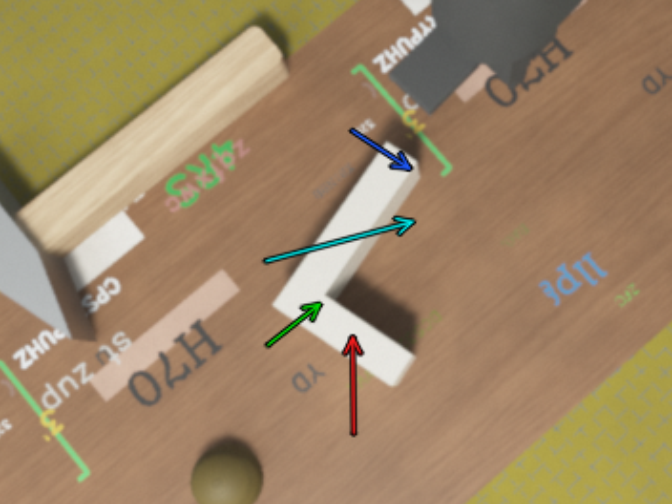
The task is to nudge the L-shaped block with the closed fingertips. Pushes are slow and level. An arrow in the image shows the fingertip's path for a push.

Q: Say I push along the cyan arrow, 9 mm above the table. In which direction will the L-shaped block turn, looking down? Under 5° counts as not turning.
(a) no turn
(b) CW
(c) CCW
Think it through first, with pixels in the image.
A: The push goes from (265, 261) to (412, 222).
In the image, it goes mostly right.
The center of mass is at (353, 274).
The push's line passes above the center of mass.
Pushing right, above the center of mass, turns it clockwise.
Answer: b
